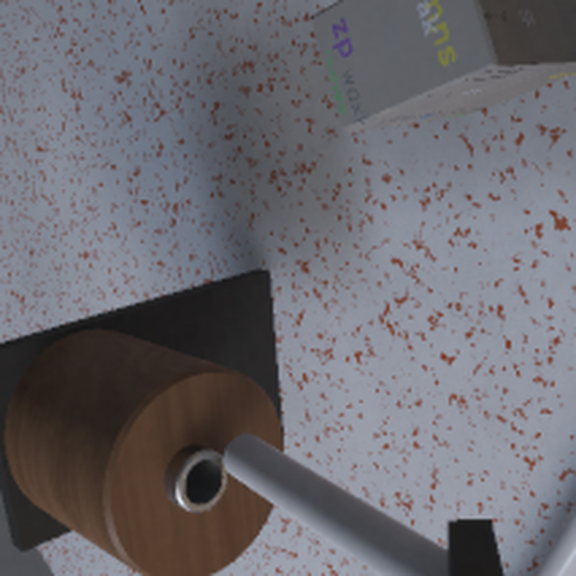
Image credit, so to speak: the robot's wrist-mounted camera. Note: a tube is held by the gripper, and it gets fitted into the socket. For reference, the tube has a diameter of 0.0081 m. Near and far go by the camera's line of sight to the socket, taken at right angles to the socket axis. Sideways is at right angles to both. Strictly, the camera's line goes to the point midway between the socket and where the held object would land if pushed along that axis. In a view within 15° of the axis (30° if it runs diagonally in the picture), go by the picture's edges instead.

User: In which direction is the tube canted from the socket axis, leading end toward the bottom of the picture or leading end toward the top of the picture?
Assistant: up

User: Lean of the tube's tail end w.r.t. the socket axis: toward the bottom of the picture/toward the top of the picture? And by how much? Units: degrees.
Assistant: 6.3° down

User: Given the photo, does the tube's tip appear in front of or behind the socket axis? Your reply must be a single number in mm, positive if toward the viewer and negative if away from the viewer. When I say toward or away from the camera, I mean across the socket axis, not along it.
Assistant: -4

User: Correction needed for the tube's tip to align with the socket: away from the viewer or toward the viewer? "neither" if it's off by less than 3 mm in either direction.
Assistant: toward

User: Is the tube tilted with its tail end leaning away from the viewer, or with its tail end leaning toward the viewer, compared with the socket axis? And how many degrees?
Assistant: 7.4° toward
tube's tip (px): (243, 455)
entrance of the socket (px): (203, 482)
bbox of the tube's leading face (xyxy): [223, 433, 263, 476]
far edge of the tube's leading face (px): (259, 463)
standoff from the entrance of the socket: 3 mm
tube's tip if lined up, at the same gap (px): (212, 486)
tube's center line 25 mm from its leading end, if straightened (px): (343, 496)
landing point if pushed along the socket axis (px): (234, 451)
